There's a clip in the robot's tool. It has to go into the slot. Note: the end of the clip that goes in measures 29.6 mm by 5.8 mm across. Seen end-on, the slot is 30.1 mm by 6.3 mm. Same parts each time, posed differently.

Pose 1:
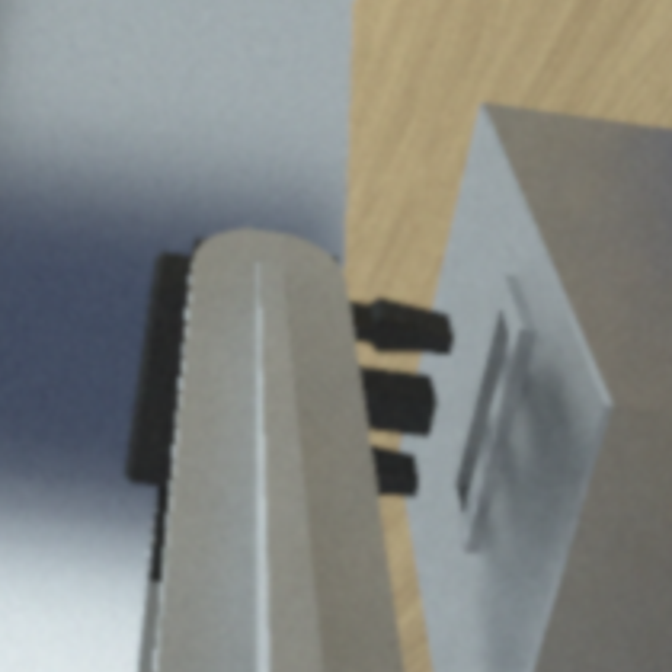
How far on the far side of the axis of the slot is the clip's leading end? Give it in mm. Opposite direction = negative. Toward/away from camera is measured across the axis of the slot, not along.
0.0
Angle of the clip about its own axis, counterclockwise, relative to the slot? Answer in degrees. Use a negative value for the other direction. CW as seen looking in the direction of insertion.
0
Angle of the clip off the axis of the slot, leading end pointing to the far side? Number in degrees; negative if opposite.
0
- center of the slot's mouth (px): x=481, y=412
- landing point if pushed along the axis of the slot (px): x=481, y=412

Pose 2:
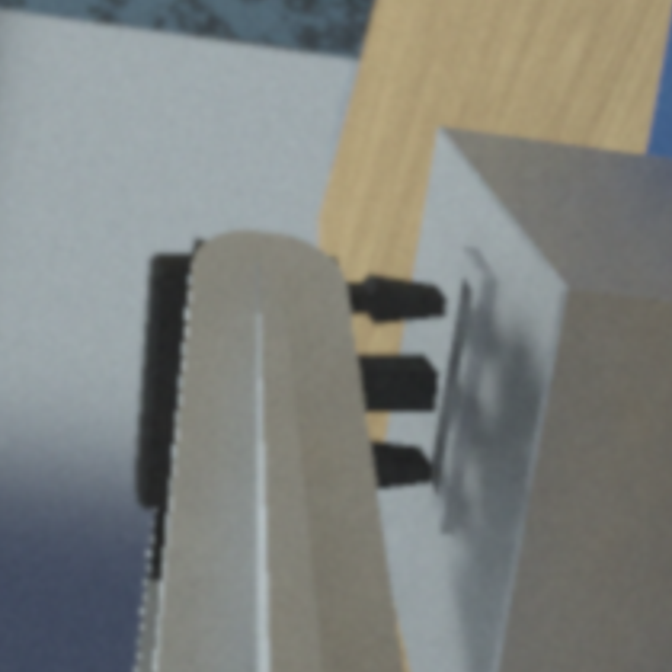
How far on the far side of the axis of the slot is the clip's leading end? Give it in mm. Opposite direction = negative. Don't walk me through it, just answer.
0.0
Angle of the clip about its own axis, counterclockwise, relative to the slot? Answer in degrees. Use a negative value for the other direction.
2
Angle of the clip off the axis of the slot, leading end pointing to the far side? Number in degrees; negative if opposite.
5
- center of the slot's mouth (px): x=450, y=385
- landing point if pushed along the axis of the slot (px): x=450, y=385
